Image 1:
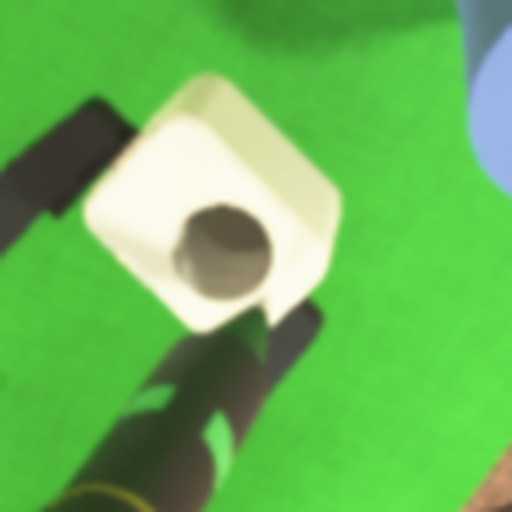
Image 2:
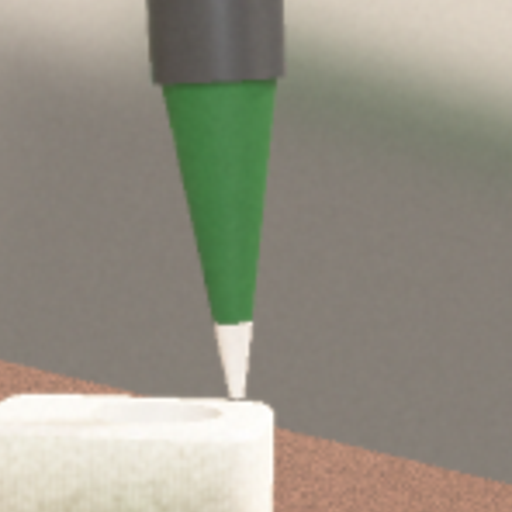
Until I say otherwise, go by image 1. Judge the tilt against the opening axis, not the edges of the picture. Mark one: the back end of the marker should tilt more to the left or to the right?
right

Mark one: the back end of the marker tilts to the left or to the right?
left

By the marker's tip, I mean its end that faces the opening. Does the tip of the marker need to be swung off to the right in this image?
No.

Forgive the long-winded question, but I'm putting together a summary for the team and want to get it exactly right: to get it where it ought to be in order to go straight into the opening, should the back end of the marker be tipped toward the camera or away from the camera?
Toward

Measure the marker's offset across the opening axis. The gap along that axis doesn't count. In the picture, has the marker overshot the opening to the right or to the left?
It has overshot to the right.

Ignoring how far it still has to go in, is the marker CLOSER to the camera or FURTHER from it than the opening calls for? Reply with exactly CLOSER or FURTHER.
FURTHER

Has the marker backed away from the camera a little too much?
Yes
